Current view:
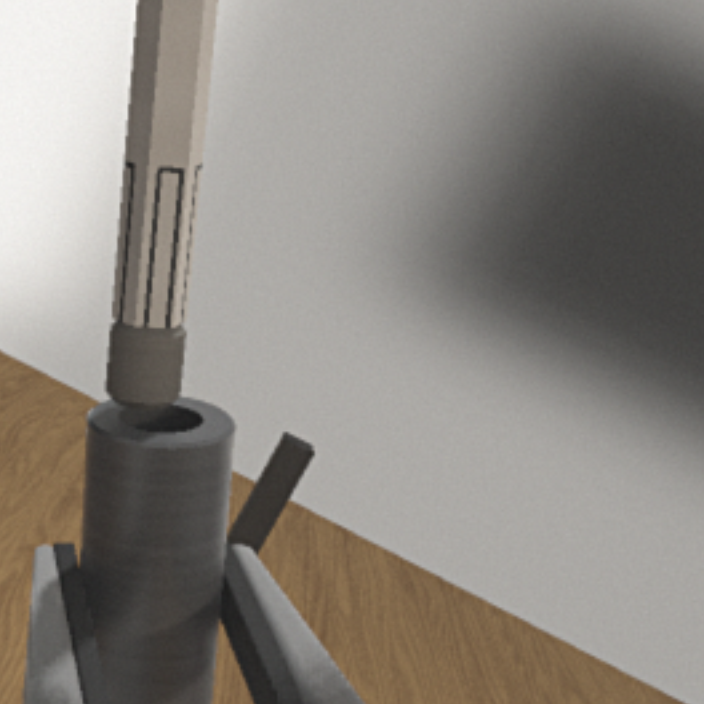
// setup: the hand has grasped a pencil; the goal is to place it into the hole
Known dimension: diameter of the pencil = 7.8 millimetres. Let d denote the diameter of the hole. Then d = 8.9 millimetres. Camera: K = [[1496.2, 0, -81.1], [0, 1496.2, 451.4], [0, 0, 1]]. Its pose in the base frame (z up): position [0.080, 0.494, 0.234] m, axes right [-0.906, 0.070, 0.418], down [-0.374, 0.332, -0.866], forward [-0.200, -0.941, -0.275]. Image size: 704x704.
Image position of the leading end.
[141, 401]
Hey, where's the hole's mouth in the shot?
[160, 417]
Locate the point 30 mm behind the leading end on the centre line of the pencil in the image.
[167, 111]
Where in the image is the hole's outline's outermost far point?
[161, 403]
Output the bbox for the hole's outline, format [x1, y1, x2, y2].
[118, 403, 203, 432]
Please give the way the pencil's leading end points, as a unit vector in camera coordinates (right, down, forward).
[-0.04, 0.95, 0.32]
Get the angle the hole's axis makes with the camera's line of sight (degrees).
70 deg
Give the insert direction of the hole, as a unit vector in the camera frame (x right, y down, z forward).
[0.00, 0.93, 0.37]
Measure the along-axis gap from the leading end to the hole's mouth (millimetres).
1 mm
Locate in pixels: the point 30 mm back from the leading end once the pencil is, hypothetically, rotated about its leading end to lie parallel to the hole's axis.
[158, 113]
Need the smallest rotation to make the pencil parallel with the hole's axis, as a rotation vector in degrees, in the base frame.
[-3, 2, 1]
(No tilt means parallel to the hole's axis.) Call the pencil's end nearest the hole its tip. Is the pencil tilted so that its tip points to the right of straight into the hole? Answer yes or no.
no
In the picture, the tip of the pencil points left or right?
left
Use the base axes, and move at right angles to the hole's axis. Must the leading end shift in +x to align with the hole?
No
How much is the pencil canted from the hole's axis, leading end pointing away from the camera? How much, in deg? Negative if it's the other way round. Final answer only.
-4
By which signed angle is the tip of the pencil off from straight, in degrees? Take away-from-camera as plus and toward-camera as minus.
-4°
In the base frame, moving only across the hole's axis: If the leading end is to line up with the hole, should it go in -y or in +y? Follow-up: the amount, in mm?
+y, 1 mm
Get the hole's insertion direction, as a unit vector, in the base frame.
[-0.42, -0.04, -0.91]
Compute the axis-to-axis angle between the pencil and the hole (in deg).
4 deg
